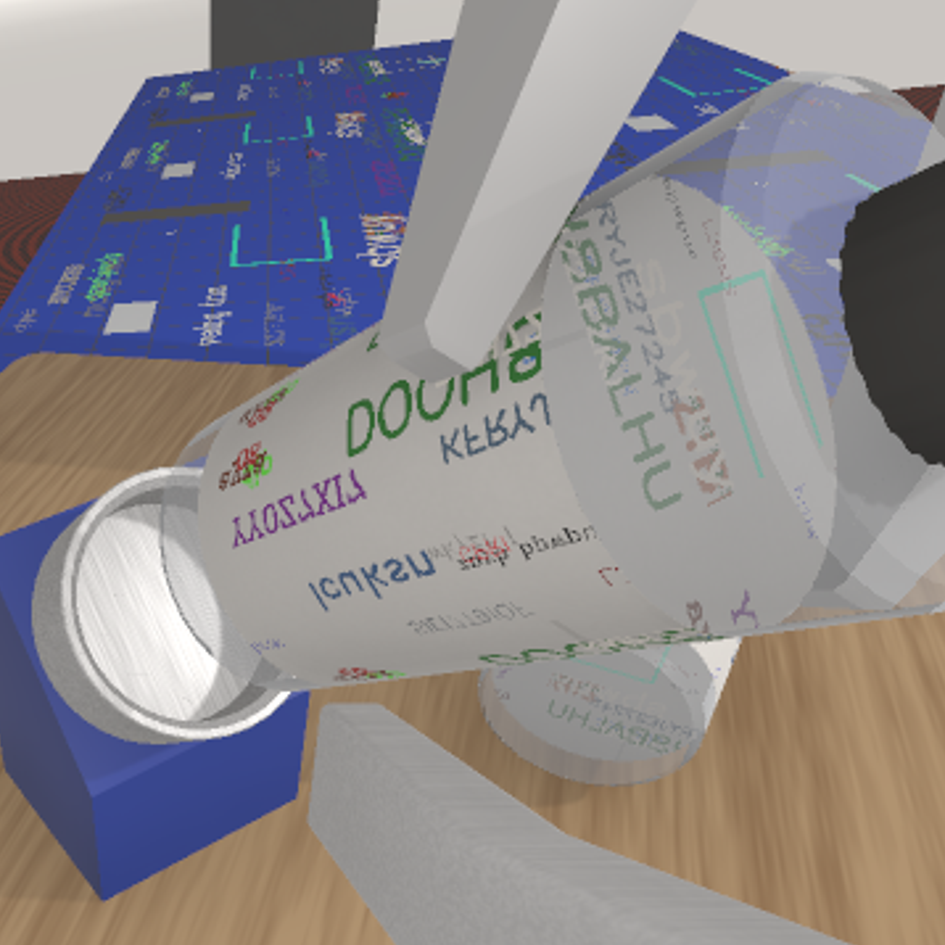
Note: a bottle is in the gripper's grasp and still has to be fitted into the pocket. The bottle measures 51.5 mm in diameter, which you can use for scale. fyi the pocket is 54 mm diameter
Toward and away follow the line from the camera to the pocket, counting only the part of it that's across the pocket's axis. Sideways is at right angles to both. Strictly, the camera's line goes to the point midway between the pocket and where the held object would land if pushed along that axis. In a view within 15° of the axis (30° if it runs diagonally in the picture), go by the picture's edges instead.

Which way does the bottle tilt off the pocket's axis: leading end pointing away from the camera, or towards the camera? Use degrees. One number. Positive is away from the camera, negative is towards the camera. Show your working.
Leading end at (273, 551)
50 mm back along its center line: (532, 462)
If it were straight, that would be at (485, 451)
The difference has a component of 42.1 px away from the camera
At about 6.2 px/mm, that's 42.1 / 6.2 = 6.8 mm
Its rear end leans asin(6.8 / 50) = 8° that way, so its leading end points towards the camera
So: -8
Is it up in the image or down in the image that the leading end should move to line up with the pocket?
Down
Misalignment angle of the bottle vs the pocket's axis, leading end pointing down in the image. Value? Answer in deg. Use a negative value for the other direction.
-4
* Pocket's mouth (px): (194, 600)
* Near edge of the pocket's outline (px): (91, 647)
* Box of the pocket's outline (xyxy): [79, 483, 301, 720]
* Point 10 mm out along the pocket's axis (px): (215, 590)
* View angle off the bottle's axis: 42°
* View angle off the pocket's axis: 29°
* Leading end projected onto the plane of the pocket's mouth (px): (184, 593)
